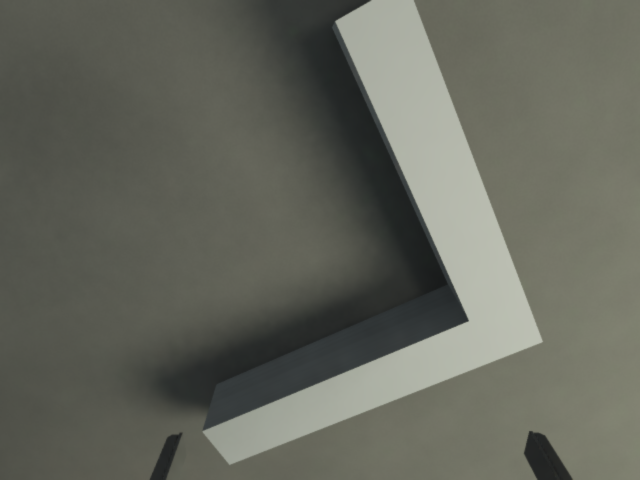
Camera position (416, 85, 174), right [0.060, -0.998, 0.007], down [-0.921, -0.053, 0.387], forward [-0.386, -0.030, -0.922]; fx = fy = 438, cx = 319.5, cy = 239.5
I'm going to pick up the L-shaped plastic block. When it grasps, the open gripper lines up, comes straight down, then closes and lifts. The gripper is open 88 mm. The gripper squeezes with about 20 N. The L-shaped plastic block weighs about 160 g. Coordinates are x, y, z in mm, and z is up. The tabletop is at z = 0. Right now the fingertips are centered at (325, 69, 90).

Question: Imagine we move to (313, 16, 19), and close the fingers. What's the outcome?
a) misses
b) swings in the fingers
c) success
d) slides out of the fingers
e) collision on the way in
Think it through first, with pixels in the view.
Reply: Open fingertips: (360, 331) and (568, 331)
Their height above the table: 19 mm
Way in: clear.
The fingers overlap it by 11 mm from their tips.
Width at the pads: 58 mm
Once gripped, the pads press on it about 20° from head-on.
Weight: about 160 g
Center of mass: (389, 286), 36 mm horizontally from the middle of where it's gripped
The pads can hold that.
Answer: c

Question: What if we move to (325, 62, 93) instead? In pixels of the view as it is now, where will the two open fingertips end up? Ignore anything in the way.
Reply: (209, 454) and (558, 452)

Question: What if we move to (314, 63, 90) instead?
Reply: (211, 475) and (539, 473)

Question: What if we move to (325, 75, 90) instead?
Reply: (163, 442) and (504, 441)

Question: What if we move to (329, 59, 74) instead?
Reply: (235, 388) and (538, 387)

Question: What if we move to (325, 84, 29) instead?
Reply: (191, 312) and (419, 311)

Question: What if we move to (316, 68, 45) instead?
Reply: (226, 361) and (470, 360)
